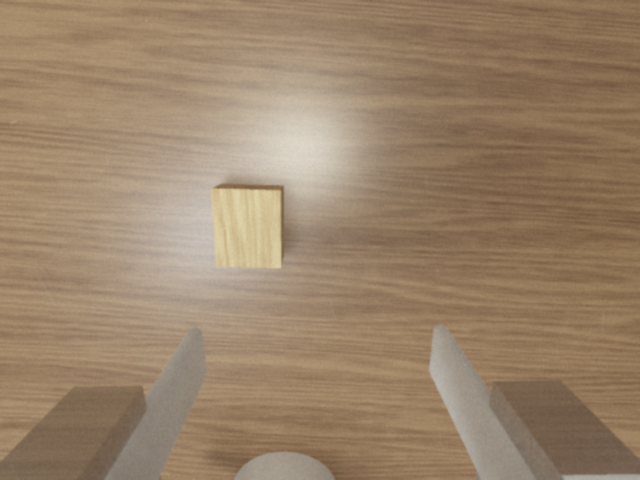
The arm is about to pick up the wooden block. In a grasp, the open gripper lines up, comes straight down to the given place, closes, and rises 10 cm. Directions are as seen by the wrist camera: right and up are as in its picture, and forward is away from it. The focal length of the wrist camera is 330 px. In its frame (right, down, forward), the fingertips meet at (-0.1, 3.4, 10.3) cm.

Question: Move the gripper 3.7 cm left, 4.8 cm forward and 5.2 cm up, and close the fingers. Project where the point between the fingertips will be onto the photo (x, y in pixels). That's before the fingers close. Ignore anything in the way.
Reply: (237, 200)

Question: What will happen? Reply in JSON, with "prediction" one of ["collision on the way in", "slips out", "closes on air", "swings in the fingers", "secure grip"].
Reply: {"prediction": "secure grip"}
